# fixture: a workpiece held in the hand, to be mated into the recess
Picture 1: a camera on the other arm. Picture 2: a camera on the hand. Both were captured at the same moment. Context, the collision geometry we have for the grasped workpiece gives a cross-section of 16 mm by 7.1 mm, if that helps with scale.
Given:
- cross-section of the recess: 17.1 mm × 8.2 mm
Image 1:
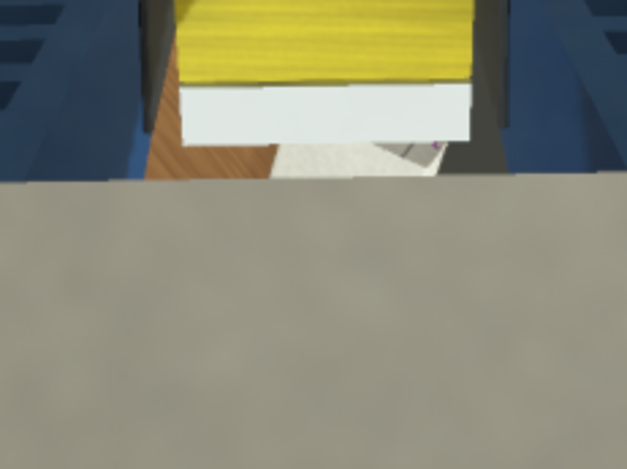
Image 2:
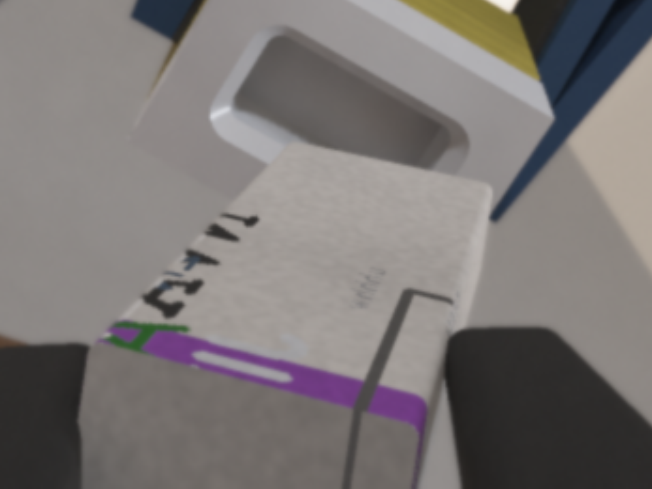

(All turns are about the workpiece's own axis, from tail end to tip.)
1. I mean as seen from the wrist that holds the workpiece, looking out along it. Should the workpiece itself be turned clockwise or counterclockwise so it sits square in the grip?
counterclockwise

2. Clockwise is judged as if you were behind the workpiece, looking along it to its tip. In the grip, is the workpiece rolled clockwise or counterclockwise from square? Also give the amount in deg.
clockwise, 10 deg

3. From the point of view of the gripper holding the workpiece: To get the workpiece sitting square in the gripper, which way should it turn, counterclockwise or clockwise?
counterclockwise
